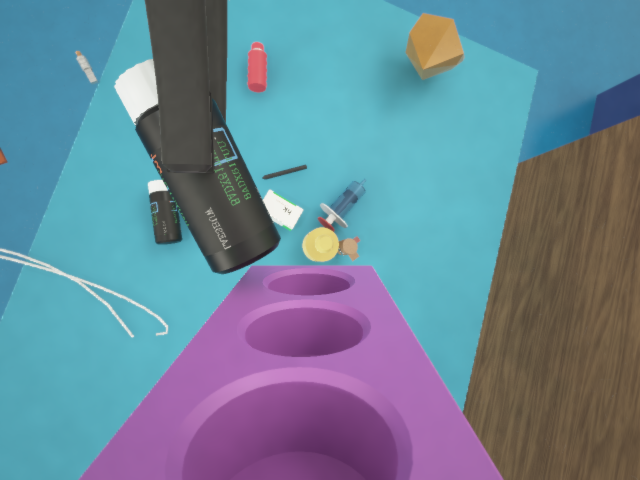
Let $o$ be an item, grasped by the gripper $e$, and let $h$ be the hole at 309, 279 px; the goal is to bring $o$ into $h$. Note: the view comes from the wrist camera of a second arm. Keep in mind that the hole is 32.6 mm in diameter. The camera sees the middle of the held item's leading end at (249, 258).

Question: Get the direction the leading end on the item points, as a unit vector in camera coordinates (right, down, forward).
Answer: [0.40, 0.89, 0.21]
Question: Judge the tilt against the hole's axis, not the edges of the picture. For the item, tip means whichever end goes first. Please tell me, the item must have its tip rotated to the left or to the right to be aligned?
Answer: To the left.
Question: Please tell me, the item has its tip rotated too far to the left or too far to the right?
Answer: Too far to the right.
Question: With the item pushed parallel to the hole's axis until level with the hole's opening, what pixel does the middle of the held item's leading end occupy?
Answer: (250, 282)
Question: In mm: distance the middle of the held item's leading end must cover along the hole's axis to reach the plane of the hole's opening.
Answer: 9.5 mm
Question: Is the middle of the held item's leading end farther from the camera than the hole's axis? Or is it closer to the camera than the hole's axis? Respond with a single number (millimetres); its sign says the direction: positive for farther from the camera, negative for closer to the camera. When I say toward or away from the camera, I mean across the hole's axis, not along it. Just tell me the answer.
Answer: -0.2
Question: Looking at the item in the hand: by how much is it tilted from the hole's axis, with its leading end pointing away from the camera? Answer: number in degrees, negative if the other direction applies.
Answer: 0
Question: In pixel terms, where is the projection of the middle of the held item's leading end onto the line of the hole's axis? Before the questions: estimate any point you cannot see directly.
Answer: (309, 256)
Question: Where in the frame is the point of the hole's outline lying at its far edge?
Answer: (305, 269)
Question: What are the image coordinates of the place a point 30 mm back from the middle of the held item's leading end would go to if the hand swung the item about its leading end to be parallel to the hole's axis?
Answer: (246, 178)
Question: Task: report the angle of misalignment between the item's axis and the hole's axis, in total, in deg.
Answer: 24 degrees
